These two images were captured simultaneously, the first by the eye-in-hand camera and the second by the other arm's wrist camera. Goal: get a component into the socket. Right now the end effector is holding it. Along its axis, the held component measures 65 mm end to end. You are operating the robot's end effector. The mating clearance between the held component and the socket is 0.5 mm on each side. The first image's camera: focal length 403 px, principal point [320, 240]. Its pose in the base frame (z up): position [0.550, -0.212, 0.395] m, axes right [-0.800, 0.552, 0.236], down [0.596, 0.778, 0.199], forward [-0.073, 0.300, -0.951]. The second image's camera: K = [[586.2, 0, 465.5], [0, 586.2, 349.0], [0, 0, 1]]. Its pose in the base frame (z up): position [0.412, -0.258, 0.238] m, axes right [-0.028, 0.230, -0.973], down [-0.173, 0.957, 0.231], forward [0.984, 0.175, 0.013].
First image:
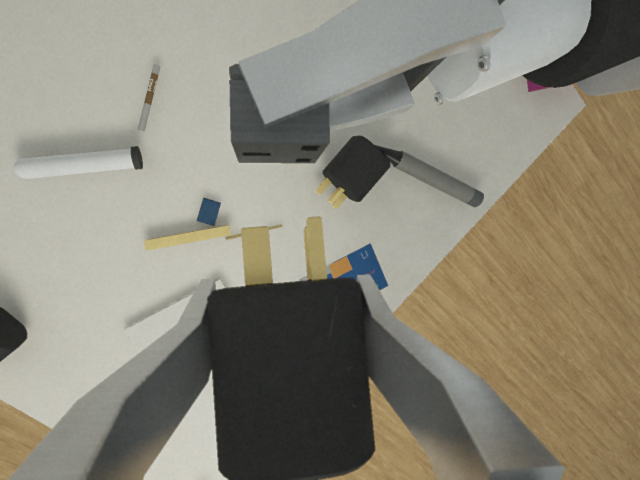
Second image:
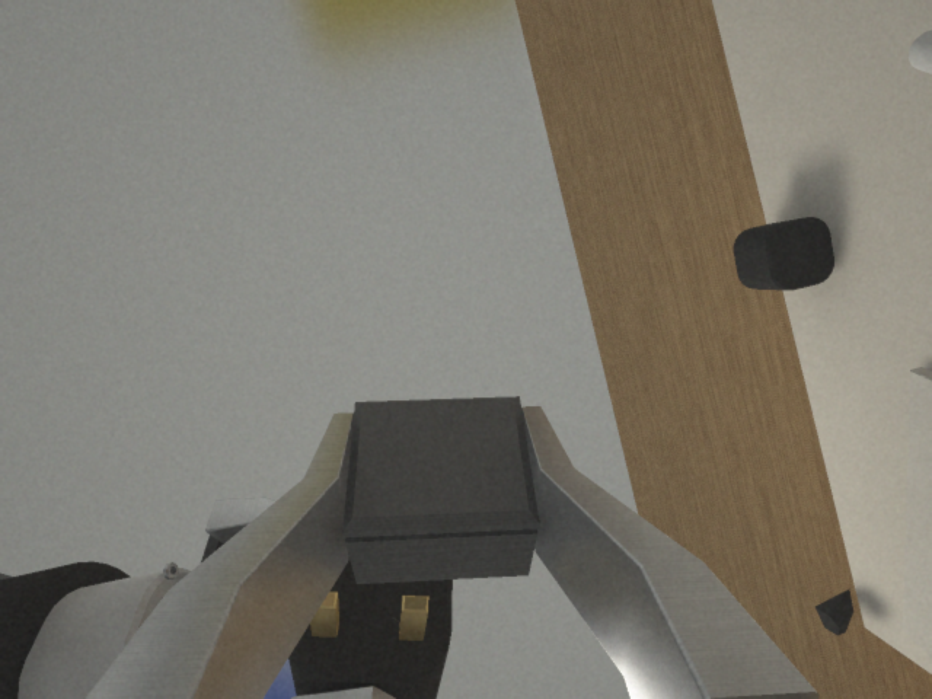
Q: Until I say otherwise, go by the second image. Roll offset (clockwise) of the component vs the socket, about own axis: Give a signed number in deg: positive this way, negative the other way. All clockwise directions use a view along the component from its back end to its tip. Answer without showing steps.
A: -3
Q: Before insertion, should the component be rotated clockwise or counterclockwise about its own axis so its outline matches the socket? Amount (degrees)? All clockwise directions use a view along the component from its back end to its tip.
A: 3 deg clockwise
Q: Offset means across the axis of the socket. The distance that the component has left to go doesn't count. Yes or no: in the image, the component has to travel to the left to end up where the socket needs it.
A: No
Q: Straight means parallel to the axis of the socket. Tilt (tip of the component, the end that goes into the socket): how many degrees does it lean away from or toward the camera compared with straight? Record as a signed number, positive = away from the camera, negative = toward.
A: 2°
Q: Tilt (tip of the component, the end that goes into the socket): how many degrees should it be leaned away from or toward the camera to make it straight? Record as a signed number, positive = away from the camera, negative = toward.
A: -2°
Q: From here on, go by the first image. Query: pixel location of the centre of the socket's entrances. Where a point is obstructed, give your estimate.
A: [279, 154]
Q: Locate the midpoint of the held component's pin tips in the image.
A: [280, 225]
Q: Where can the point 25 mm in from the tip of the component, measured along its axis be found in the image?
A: [286, 308]
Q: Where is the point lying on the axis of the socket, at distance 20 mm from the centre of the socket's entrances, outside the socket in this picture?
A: [280, 212]
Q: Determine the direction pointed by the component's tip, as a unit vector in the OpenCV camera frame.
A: [-0.09, -0.99, 0.08]
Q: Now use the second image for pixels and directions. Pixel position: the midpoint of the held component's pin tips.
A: [373, 563]
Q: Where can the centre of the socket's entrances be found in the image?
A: [441, 514]
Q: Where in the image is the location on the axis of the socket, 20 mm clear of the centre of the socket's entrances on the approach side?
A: [442, 555]
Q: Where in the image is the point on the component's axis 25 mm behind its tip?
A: [372, 608]
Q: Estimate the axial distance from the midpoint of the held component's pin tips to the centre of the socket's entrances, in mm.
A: 25
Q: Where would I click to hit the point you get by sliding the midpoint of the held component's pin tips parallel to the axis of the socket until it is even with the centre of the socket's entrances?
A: [363, 514]
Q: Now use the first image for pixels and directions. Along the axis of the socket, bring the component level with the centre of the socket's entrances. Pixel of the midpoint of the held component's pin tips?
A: [278, 143]
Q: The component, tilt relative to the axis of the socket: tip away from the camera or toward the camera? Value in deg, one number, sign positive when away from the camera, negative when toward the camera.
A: 6
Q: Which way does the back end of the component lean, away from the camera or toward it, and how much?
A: Toward the camera, 6 degrees.
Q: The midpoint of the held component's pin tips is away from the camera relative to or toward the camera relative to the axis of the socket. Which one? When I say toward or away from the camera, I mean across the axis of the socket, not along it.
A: toward
